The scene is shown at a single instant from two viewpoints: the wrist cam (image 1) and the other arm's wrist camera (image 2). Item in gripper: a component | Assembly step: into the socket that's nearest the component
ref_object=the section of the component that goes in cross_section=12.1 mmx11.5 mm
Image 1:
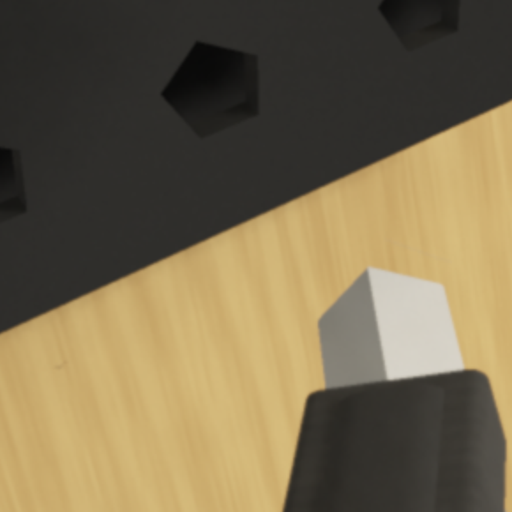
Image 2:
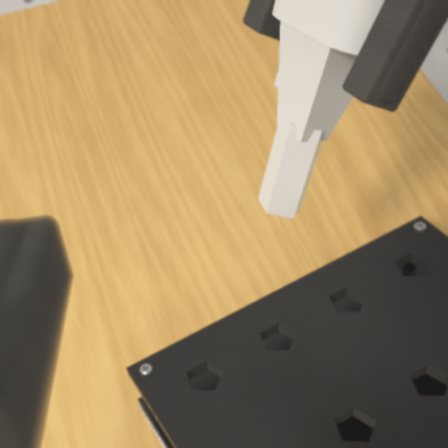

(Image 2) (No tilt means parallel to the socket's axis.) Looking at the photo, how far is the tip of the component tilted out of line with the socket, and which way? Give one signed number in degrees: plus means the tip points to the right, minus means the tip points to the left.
-16°
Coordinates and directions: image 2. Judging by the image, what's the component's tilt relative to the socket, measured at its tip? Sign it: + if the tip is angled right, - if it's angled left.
-16°
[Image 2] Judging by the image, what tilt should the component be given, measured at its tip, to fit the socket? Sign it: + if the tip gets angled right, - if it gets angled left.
16°
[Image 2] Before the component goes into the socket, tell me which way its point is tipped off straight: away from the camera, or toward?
Toward
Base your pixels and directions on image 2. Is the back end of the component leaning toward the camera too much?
No
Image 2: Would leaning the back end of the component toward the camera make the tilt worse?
No
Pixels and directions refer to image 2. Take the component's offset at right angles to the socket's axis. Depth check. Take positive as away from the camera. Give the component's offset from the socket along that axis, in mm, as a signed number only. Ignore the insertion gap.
+4.6
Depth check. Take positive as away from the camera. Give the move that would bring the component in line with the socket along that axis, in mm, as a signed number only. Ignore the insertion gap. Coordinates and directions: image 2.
-4.6
